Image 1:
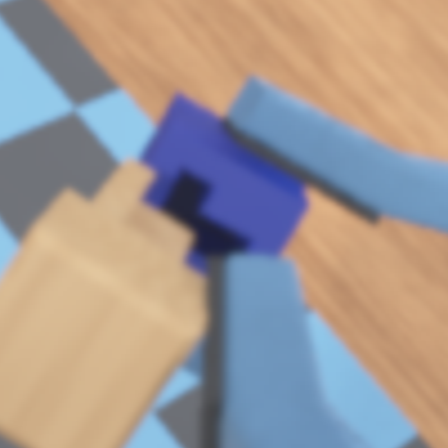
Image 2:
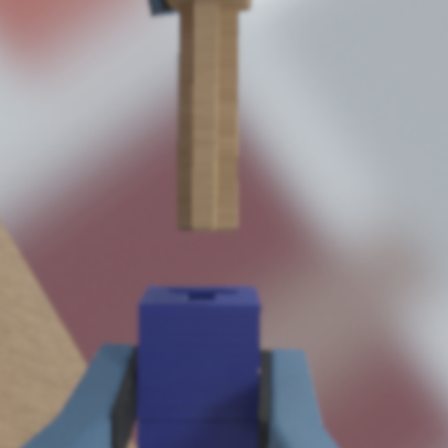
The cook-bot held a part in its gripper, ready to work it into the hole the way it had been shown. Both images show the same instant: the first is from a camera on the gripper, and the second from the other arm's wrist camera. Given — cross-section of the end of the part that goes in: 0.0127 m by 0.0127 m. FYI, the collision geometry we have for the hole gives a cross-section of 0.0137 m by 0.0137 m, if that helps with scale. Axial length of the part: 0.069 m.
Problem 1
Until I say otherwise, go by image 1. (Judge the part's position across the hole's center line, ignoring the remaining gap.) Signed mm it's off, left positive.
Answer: 7.3 mm

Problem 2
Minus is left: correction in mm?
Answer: 7.3 mm

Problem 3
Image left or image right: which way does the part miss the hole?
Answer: Image left

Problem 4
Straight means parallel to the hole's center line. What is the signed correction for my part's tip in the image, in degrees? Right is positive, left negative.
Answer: -3.2°

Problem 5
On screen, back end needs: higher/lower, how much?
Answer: Lower, 1.9°

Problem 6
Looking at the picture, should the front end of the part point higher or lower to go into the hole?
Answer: higher

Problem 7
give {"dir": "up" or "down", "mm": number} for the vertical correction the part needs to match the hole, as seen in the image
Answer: {"dir": "down", "mm": 4.7}

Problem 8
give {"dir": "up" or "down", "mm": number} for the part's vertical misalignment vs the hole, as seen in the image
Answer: {"dir": "up", "mm": 4.7}

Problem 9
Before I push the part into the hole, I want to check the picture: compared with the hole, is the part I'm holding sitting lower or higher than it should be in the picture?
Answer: higher
